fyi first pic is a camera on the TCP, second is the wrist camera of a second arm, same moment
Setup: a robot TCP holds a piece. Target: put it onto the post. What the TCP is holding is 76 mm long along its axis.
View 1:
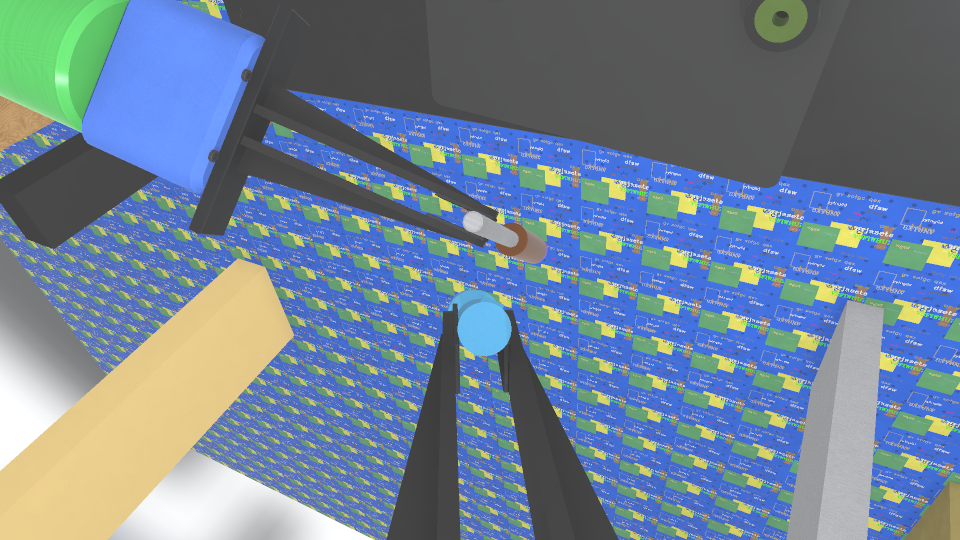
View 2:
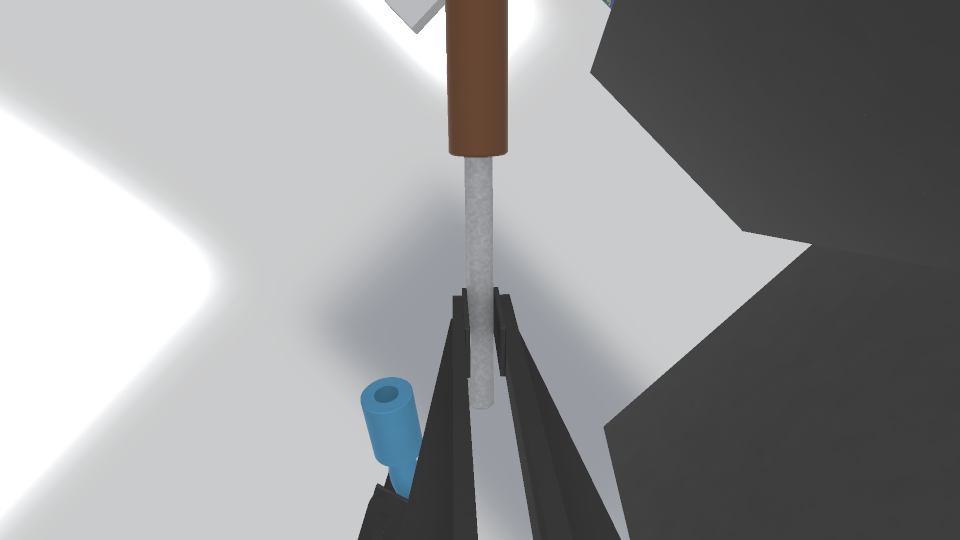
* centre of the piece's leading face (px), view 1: (471, 313)
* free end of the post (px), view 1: (472, 221)
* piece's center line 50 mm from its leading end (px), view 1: (478, 322)
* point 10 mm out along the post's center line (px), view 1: (465, 218)
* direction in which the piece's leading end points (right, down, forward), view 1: [-0.05, 0.02, 1.00]
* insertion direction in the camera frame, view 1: [0.23, 0.04, 0.97]
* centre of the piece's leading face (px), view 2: (386, 394)
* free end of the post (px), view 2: (481, 404)
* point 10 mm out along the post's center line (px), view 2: (481, 435)
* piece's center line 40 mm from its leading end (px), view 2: (406, 481)
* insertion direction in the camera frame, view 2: [-0.01, -0.96, -0.28]
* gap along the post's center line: 2.4 mm
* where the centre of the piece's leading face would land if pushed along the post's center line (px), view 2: (385, 387)
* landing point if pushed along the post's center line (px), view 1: (473, 313)
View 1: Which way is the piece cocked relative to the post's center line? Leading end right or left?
left
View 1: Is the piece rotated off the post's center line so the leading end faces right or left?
left
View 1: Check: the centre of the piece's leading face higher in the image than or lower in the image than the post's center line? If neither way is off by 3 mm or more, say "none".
lower
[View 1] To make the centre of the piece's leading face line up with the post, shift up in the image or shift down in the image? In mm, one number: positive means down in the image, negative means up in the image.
-31.5
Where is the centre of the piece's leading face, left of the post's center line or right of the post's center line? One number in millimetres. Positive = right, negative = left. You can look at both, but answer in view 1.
0.3
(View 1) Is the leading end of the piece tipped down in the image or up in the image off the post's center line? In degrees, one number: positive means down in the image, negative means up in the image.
-1
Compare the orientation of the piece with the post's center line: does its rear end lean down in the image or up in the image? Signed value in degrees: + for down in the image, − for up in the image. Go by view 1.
1
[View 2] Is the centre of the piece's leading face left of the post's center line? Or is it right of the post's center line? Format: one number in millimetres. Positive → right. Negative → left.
-28.1
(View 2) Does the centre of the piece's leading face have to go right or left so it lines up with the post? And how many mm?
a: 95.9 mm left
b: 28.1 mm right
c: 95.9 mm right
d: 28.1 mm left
b
